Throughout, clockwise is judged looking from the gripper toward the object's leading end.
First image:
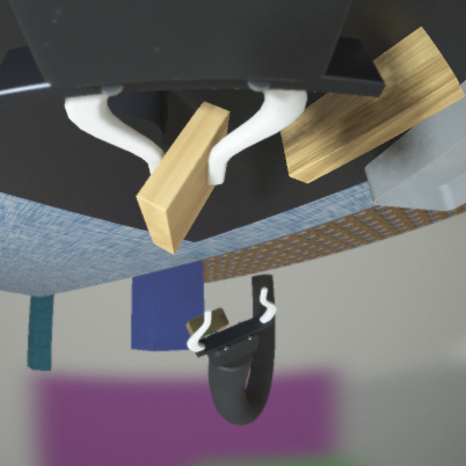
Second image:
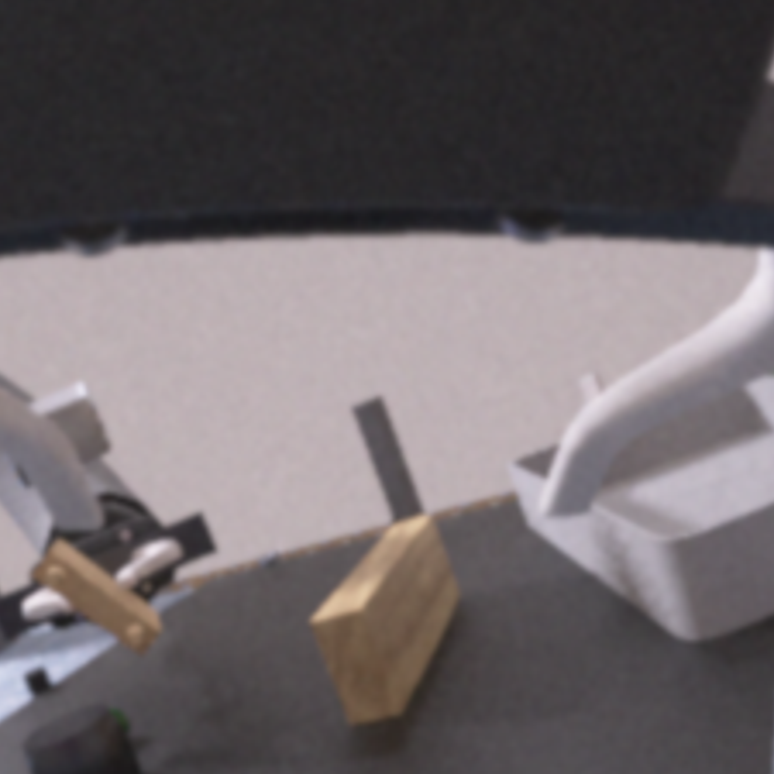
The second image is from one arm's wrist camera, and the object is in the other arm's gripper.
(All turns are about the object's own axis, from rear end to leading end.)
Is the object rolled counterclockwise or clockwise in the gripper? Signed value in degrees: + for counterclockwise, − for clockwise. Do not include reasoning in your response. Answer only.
-30

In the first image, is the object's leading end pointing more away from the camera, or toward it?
Away
